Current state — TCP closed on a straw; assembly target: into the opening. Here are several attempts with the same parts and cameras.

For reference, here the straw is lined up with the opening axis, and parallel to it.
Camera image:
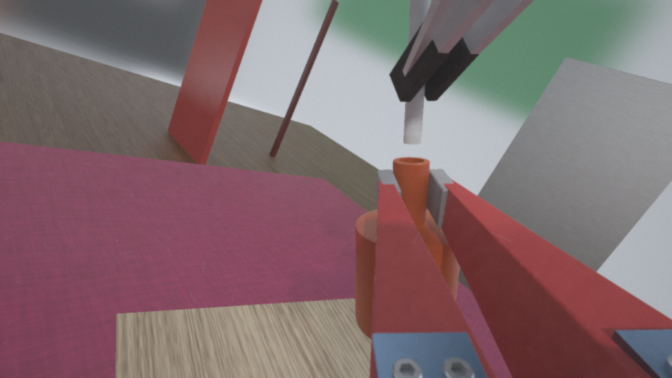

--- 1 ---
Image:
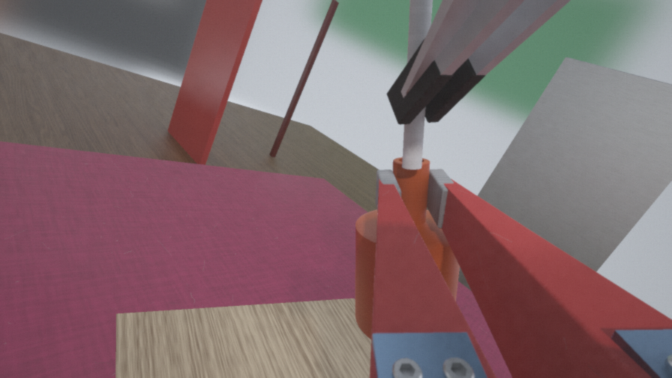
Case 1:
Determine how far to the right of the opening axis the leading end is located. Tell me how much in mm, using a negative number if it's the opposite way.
0.4
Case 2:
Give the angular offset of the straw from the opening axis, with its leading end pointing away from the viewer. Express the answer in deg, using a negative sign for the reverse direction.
0.0
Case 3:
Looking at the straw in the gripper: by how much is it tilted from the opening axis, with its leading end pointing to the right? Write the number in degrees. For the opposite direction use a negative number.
0.0
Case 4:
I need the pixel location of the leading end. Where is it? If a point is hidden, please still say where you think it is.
(411, 167)
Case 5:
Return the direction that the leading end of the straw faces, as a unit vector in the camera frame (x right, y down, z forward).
[0.01, 0.96, 0.29]
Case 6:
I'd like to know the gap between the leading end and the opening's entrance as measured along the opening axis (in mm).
0.2 mm

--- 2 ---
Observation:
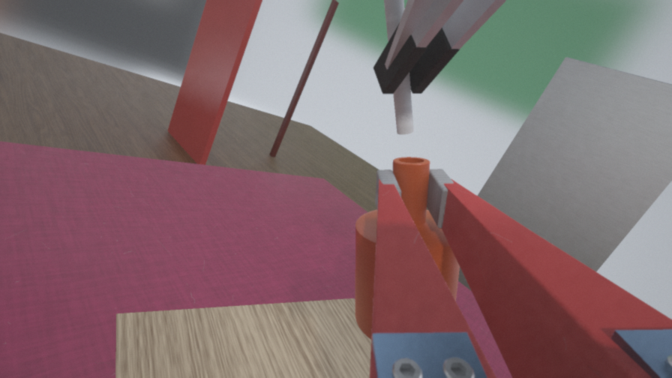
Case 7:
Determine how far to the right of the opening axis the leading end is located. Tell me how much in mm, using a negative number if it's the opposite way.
-3.6
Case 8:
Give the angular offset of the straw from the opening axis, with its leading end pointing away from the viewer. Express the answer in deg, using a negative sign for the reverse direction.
8.5
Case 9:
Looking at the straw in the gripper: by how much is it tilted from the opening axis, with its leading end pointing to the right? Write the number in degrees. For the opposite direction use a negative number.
7.4
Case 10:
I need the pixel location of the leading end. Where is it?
(405, 132)
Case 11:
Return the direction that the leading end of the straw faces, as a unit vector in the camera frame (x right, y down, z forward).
[0.17, 0.90, 0.40]
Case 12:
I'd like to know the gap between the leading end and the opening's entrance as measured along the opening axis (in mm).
12.2 mm

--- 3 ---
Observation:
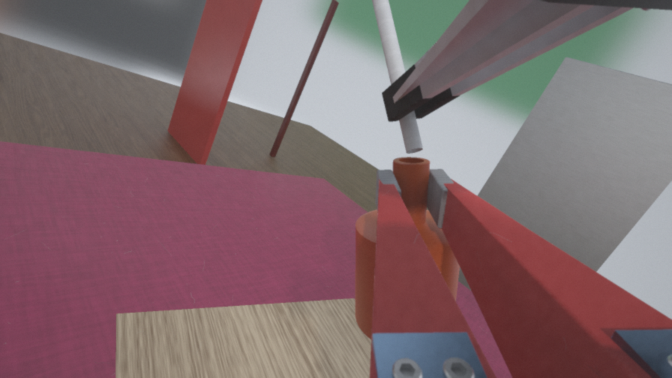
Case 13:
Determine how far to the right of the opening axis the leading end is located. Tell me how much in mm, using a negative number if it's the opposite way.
1.3
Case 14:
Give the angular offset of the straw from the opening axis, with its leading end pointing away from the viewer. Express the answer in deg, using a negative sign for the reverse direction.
-23.9
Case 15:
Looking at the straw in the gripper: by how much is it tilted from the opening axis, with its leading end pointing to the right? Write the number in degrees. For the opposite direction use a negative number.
15.3
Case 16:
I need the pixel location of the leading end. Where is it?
(414, 150)
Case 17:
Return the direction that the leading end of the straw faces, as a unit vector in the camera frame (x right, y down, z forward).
[0.18, 0.97, -0.17]
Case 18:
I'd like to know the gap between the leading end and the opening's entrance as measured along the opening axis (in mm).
3.6 mm

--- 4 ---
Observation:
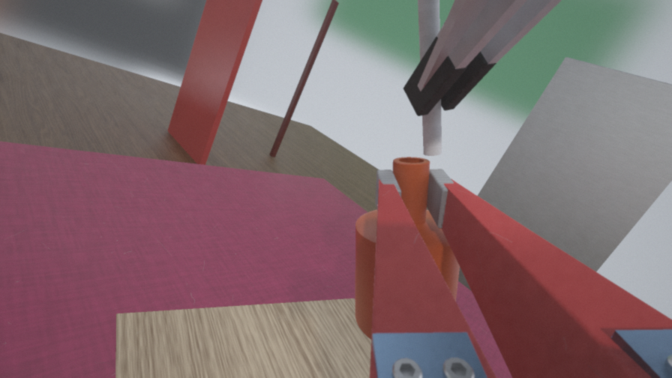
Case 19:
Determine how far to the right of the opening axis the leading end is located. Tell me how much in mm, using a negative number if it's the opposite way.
9.7
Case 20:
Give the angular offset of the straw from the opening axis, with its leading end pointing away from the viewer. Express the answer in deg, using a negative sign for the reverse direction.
4.1
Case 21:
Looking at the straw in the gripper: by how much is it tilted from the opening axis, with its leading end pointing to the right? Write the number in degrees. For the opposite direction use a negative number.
5.6
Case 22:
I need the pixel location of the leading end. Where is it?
(432, 153)
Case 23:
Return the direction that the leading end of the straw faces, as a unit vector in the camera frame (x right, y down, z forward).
[0.13, 0.93, 0.33]
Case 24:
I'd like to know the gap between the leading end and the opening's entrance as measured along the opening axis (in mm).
3.8 mm
